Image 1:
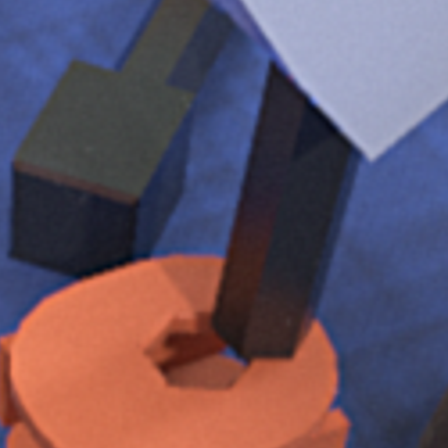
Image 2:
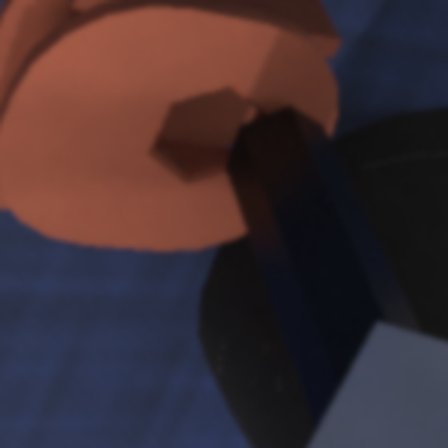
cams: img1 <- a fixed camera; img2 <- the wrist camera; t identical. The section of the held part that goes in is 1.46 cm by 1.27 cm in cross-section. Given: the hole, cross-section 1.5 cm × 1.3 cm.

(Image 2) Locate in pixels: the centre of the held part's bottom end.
(275, 146)

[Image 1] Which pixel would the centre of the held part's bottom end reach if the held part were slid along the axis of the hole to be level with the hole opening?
(260, 329)

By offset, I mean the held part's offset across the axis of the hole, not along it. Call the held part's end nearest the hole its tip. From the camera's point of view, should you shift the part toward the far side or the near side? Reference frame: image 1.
The near side

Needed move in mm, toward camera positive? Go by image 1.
5.6 mm

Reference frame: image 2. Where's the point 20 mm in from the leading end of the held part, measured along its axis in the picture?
(317, 248)

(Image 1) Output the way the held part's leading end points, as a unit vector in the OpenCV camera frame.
[-0.06, 0.55, 0.83]

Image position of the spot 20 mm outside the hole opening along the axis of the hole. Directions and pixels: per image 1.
(214, 243)

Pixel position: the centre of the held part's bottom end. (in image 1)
(260, 326)

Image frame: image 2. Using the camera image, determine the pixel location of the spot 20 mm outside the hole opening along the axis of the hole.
(242, 234)

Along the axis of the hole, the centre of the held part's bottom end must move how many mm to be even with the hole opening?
0.5 mm

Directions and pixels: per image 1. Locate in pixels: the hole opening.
(198, 350)

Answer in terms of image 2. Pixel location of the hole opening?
(210, 134)

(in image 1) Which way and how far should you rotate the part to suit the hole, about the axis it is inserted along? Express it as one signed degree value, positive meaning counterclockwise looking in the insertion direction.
-8°

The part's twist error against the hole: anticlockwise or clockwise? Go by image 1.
The twist error is anticlockwise.

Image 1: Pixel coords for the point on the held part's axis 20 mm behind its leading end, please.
(288, 221)

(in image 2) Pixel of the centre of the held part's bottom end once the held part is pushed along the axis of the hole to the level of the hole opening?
(274, 144)

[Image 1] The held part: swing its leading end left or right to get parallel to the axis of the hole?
Right

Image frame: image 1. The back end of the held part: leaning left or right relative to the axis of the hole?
Right

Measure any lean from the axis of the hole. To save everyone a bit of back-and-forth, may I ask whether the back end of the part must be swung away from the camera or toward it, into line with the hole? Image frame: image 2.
Toward

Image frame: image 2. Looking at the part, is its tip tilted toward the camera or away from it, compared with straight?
toward

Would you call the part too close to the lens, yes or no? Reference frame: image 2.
No
